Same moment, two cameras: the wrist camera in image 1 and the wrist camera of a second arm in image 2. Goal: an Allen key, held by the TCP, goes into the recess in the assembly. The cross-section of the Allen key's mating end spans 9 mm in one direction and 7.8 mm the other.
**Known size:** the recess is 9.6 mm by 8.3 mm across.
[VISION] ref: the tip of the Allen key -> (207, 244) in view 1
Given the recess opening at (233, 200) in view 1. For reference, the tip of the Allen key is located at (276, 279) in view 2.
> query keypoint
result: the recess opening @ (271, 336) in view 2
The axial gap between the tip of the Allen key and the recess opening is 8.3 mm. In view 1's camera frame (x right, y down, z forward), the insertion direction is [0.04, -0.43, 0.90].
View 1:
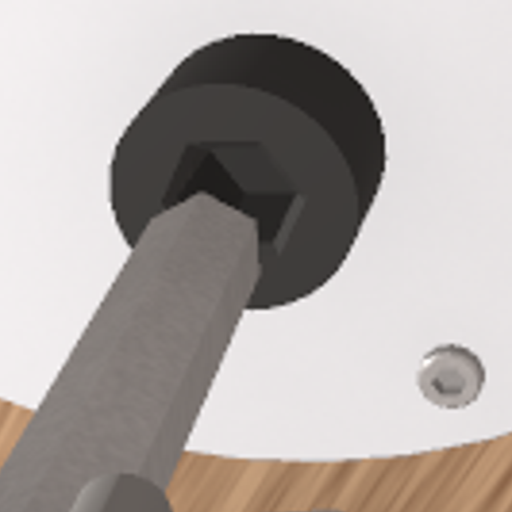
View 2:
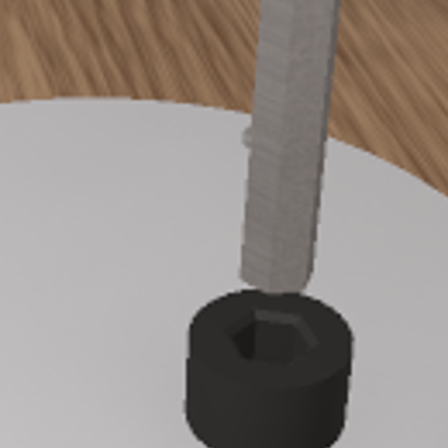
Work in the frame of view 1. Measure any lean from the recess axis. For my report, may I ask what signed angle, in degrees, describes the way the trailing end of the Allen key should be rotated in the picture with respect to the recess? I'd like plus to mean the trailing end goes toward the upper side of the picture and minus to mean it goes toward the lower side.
-3°

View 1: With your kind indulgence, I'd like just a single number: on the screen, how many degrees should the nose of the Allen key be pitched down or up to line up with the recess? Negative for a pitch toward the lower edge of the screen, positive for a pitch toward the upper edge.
+3°

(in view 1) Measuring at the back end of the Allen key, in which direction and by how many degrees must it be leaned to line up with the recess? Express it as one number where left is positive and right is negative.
+4°

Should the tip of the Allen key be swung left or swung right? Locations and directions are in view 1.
It should be swung right.
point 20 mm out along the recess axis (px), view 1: (160, 316)
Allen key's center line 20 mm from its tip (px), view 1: (147, 360)
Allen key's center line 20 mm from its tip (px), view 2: (290, 122)
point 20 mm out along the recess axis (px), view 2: (282, 194)
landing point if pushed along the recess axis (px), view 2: (271, 336)
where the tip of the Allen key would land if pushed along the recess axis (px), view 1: (235, 199)

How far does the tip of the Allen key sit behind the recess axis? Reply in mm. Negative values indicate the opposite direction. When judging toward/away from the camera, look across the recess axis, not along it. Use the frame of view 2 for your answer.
0.1
